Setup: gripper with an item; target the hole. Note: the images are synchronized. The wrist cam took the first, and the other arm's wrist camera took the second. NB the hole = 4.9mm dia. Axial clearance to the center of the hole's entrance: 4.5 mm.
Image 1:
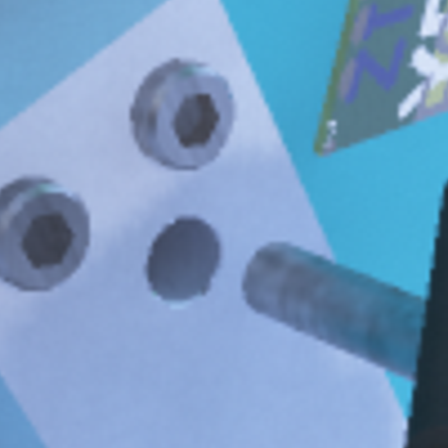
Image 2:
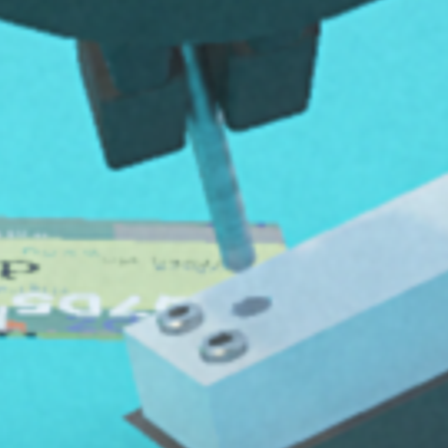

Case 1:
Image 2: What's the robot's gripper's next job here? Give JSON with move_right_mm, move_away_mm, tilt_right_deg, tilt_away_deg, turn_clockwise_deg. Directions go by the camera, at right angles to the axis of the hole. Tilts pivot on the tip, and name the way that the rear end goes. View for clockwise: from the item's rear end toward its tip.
{"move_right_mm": 0.2, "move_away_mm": -1.8, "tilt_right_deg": 2, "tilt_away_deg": 1, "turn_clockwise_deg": 0}

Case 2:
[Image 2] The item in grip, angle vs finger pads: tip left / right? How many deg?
2 deg right
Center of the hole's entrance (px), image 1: (185, 261)
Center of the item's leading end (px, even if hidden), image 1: (265, 274)
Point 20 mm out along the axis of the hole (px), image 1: (437, 382)
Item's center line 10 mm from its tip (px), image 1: (388, 327)
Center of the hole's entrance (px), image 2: (251, 306)
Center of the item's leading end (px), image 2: (241, 267)
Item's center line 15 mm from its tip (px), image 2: (214, 159)
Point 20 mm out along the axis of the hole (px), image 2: (221, 159)
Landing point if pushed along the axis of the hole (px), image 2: (248, 299)
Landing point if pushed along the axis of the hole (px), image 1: (212, 249)

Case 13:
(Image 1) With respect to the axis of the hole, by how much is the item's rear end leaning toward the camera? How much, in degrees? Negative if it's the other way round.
+2
